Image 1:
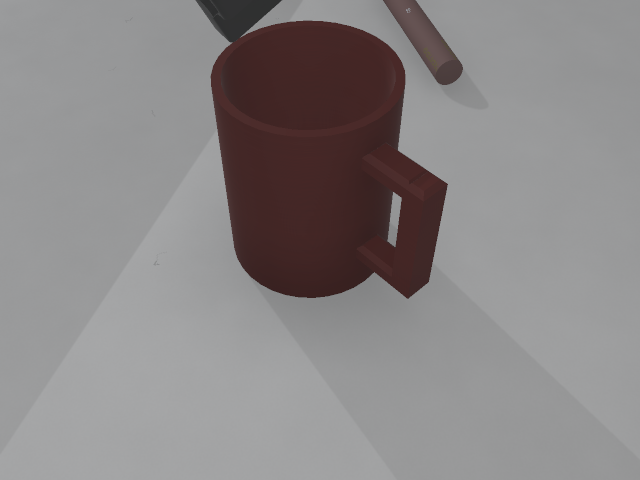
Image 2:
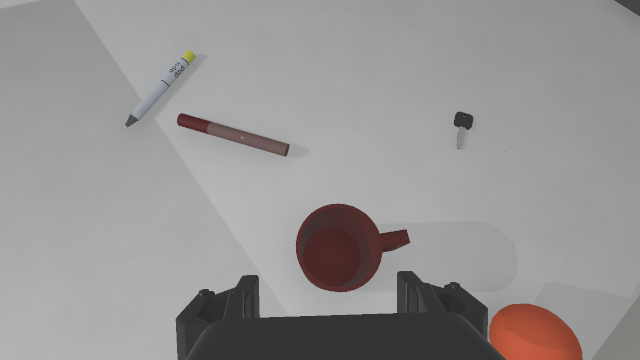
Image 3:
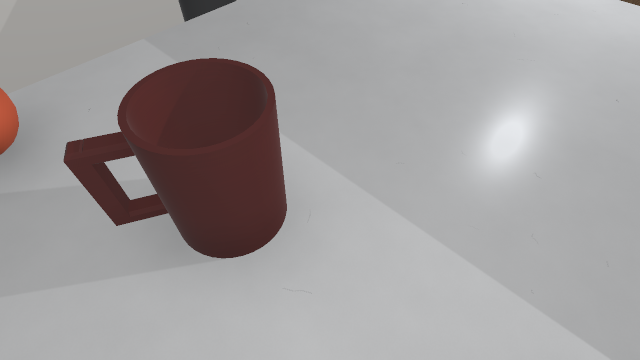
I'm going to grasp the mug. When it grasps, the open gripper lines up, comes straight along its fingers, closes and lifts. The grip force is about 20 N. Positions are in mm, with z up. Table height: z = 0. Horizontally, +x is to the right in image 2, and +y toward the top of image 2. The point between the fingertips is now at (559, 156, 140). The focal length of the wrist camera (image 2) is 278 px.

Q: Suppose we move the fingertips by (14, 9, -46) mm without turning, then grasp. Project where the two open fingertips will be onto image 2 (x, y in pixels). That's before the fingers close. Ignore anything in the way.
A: (290, 281) and (396, 278)

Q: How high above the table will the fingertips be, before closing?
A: 94 mm

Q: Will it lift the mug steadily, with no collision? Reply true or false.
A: false

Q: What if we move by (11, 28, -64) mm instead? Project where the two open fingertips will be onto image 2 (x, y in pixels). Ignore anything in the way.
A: (289, 256) and (384, 254)

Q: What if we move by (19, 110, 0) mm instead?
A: (299, 127) and (408, 127)

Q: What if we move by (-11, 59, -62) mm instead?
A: (264, 218) and (356, 217)

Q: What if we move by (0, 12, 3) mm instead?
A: (259, 274) and (395, 271)

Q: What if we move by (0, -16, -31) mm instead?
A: (265, 322) and (385, 318)

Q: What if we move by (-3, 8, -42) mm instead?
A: (265, 282) and (374, 279)

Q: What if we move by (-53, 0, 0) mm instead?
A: (163, 296) and (303, 292)

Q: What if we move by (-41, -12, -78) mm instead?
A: (224, 309) and (321, 306)
